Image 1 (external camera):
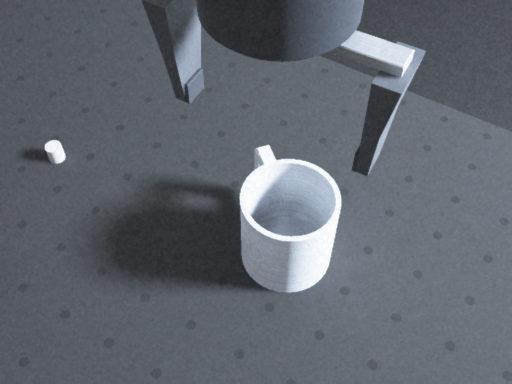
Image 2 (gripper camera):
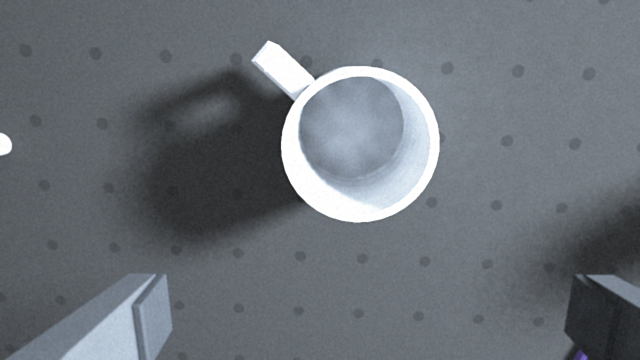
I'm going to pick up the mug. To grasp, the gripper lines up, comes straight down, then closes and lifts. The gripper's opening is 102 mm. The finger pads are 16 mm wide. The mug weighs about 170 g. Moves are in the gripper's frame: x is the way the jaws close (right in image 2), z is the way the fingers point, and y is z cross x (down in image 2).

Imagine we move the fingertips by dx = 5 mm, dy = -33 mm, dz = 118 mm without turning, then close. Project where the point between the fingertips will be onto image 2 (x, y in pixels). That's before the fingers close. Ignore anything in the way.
[356, 118]

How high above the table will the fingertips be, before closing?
50 mm

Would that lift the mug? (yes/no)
yes

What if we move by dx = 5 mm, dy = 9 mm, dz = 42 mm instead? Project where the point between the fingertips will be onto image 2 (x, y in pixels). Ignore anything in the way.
[369, 261]

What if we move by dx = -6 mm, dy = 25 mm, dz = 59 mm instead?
[337, 277]

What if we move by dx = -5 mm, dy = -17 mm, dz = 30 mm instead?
[345, 202]

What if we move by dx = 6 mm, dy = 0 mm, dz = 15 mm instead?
[382, 273]
